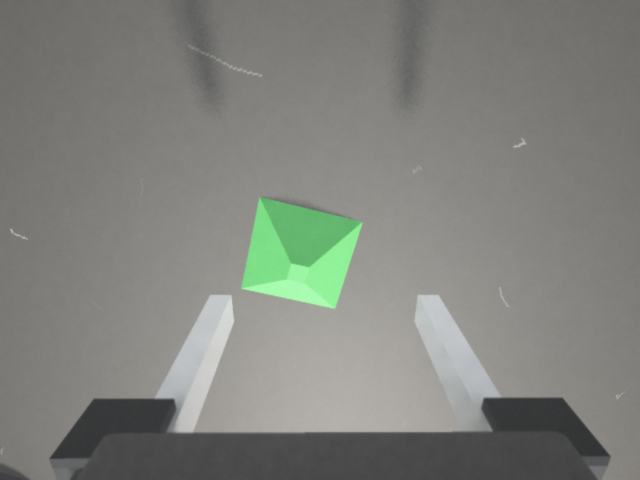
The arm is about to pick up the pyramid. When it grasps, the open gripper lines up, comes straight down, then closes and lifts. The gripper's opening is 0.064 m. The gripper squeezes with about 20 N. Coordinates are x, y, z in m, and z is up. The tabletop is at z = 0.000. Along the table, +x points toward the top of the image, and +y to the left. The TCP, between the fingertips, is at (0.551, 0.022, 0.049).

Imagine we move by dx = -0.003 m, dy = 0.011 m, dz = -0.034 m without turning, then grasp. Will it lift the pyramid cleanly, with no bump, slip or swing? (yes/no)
no

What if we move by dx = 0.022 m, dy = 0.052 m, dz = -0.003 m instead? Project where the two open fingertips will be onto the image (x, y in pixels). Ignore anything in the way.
(75, 245) and (266, 245)

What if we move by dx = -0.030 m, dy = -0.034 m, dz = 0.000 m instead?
(328, 372) and (493, 372)

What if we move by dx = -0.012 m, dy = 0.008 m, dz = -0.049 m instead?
(242, 272) and (371, 273)
